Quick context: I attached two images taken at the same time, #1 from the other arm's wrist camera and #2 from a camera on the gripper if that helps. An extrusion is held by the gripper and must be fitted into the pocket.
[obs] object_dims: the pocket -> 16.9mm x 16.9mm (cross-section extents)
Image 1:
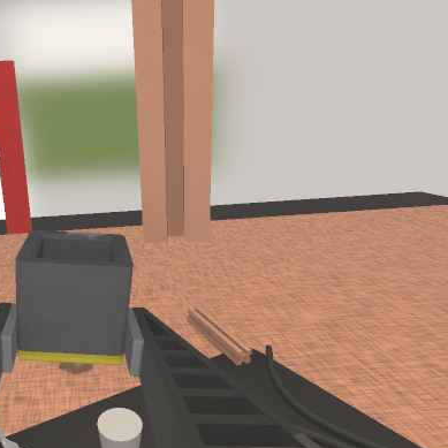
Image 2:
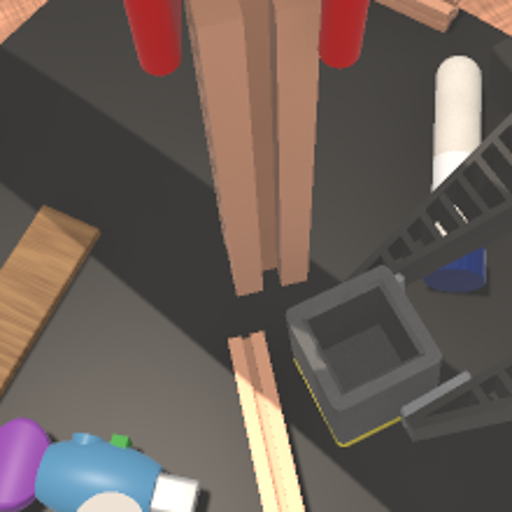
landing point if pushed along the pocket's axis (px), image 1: (174, 239)
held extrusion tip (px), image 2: (264, 255)
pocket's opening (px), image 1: (76, 246)
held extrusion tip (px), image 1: (175, 232)
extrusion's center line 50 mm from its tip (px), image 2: (257, 149)
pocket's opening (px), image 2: (362, 334)

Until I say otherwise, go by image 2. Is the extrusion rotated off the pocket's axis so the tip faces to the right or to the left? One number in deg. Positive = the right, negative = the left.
-4

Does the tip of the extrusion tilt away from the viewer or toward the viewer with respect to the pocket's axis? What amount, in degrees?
away, 8°

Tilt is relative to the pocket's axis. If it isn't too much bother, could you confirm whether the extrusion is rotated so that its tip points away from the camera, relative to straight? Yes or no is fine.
Yes
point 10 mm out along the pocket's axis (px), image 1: (78, 202)

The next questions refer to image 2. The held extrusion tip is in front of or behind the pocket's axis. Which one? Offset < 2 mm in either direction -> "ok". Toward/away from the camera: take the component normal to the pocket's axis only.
behind
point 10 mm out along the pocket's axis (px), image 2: (361, 313)
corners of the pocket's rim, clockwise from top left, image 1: (43, 234), (111, 237), (115, 260), (34, 256)
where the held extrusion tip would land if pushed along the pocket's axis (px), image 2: (265, 259)
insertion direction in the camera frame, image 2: [0.09, 0.55, 0.83]

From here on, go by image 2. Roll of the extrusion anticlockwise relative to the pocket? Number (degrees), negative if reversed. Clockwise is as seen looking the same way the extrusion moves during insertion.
-12
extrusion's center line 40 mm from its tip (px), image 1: (173, 51)
